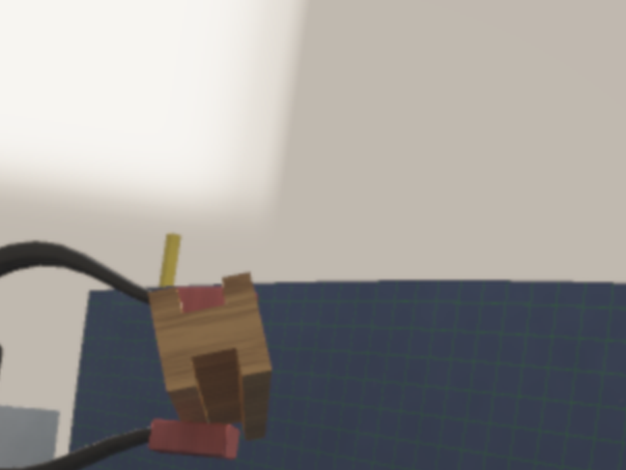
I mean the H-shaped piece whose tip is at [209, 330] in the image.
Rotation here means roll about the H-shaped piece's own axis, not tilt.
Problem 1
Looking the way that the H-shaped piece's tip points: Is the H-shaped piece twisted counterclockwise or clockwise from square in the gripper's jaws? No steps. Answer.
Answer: Clockwise
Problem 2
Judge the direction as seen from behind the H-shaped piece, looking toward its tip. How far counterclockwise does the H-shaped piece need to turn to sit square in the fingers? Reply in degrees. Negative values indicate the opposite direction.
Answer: 20
